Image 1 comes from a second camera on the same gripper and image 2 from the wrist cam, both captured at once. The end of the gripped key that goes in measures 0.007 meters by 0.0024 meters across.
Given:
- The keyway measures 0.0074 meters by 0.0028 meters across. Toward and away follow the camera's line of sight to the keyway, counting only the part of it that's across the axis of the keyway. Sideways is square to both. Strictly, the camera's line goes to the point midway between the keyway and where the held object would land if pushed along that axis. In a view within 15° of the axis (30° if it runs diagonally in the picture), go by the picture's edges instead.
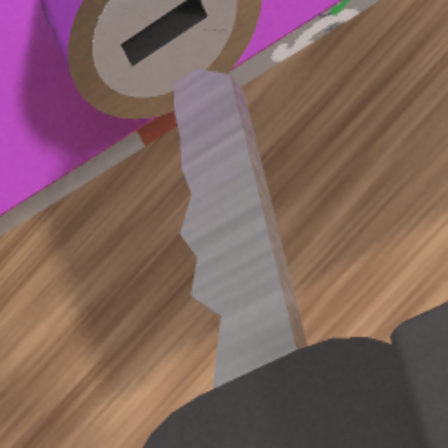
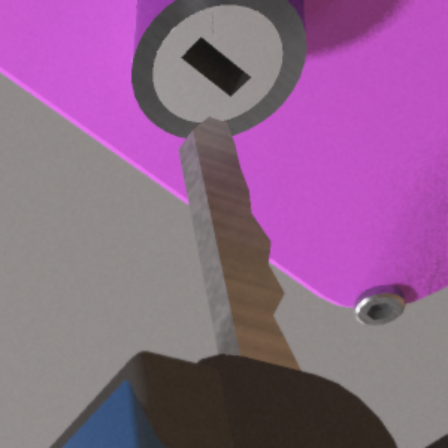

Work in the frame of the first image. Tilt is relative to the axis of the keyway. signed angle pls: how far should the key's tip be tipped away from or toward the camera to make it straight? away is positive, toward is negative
+2.8°
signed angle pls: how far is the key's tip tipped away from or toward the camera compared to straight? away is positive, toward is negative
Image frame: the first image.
-2.8°
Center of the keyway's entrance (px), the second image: (216, 67)
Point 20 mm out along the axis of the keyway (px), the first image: (235, 163)
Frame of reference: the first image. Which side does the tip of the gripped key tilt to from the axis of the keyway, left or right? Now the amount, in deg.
Right, 9.9°
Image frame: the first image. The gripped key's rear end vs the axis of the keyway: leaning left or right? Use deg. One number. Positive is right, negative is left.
-9.9
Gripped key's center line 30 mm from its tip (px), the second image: (264, 367)
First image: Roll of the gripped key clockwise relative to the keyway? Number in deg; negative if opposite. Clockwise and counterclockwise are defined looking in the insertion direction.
-10.8
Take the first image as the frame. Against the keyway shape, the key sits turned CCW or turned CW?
CCW
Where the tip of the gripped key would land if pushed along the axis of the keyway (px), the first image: (160, 25)
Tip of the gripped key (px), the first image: (192, 84)
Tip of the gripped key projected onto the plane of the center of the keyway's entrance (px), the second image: (211, 72)
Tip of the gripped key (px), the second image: (210, 129)
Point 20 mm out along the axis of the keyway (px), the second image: (214, 194)
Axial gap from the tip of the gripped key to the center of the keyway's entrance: 10 mm
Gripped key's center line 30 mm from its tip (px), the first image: (255, 371)
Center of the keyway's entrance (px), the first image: (163, 30)
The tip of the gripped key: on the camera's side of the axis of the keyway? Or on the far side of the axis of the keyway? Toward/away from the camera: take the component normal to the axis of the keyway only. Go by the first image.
Camera's side
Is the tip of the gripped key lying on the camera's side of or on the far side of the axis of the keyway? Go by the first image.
Camera's side
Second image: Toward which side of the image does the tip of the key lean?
Left
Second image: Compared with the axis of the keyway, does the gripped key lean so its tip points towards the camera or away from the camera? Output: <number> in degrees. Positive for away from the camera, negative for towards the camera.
-5.0
